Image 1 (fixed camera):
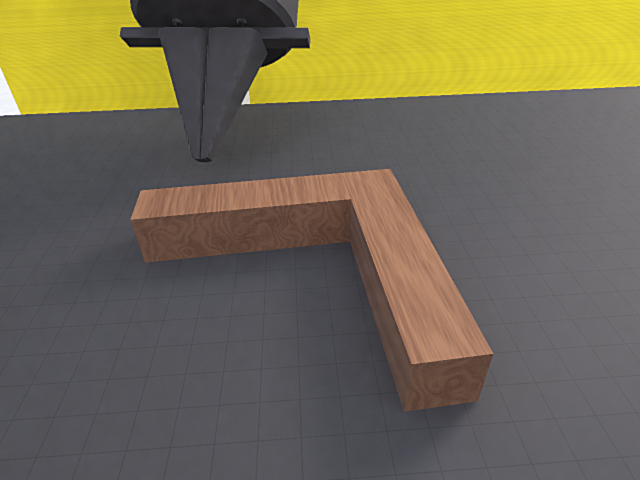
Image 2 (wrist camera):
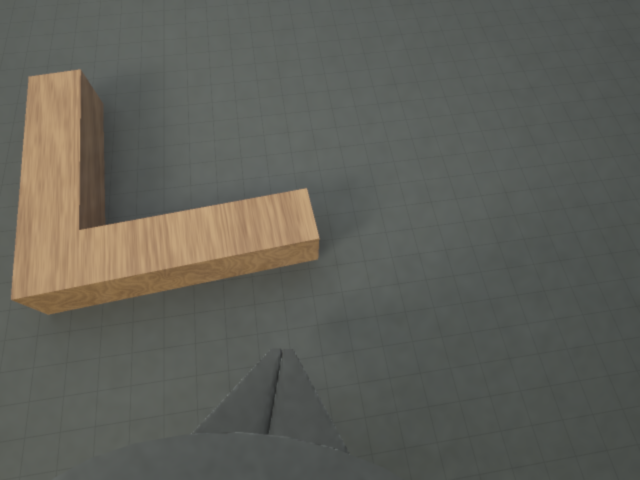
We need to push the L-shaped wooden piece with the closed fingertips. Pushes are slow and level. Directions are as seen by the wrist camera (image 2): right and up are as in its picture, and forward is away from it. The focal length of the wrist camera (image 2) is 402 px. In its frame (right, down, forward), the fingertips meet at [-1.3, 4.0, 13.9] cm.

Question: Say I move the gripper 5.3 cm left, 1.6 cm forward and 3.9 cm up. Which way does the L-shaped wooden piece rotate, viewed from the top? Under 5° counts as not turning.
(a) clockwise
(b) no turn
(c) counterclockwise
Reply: b
